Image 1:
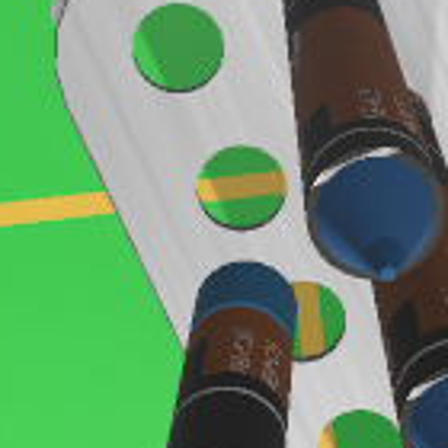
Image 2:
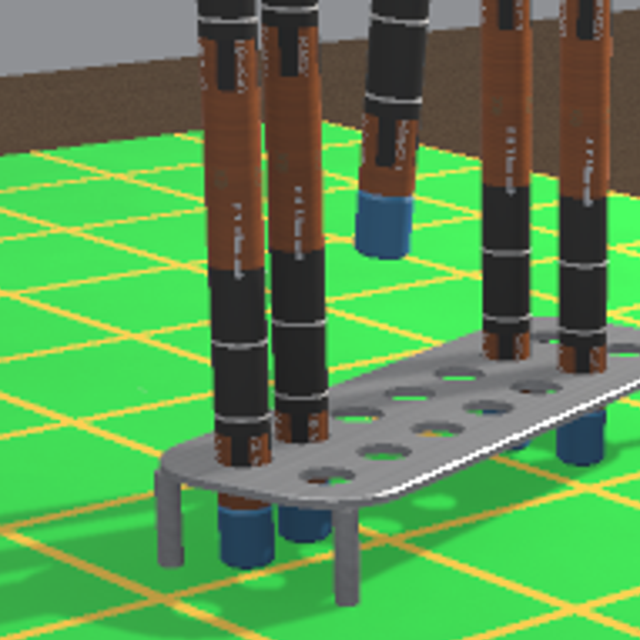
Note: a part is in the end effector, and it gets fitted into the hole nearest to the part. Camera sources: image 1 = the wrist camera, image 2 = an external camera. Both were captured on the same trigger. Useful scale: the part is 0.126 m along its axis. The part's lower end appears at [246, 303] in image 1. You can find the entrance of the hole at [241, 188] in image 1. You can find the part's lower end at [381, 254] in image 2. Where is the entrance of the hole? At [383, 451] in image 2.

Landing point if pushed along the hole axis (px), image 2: [384, 450]
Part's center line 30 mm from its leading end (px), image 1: [228, 436]
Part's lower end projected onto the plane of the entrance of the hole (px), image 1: [245, 192]
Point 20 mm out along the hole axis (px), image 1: [242, 239]
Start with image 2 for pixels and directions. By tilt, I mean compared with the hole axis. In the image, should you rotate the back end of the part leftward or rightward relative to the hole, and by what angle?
Leftward, 5°
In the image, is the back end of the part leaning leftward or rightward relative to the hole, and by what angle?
Rightward, 5°
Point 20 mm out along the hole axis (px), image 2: [382, 354]
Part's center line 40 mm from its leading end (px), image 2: [397, 46]
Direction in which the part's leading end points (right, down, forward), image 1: [0.10, -0.42, 0.90]
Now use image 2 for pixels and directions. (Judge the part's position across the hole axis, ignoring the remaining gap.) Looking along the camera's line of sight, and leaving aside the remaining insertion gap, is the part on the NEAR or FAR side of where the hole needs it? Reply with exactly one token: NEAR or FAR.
FAR
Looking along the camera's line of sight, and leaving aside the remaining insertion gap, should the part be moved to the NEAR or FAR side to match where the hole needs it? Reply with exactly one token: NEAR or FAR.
NEAR
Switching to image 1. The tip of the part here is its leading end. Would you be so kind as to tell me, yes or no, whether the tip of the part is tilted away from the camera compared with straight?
No
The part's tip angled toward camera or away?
toward
